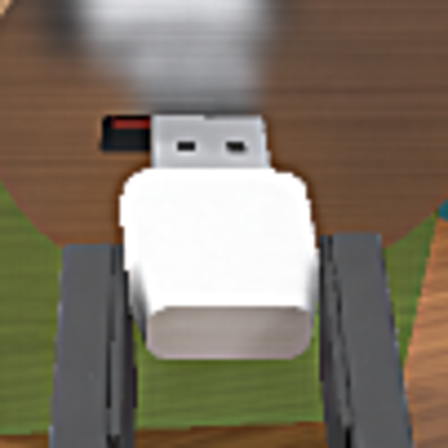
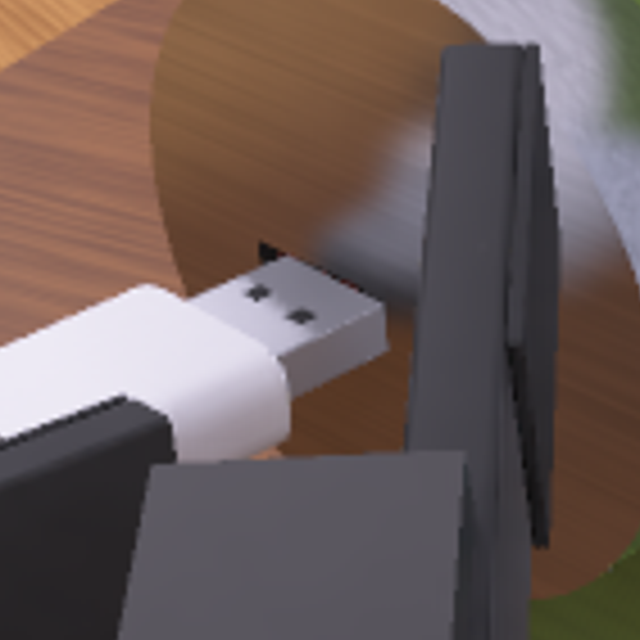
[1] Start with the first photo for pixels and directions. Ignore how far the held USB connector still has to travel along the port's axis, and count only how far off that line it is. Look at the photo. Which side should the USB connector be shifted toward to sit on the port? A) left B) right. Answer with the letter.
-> A
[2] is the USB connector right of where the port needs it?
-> yes
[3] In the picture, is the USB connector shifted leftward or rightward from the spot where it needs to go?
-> It's shifted rightward.
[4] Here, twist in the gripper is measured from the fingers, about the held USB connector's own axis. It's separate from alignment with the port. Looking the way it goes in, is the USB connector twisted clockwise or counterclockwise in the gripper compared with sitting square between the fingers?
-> It's twisted clockwise in the gripper.
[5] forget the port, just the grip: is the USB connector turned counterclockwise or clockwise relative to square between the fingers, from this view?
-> clockwise
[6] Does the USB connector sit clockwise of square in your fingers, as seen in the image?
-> Yes
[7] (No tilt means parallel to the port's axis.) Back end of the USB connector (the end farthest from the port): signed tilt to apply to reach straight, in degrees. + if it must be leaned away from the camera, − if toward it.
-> 2°
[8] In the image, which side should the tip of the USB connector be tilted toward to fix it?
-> Left
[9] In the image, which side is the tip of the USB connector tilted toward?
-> Right
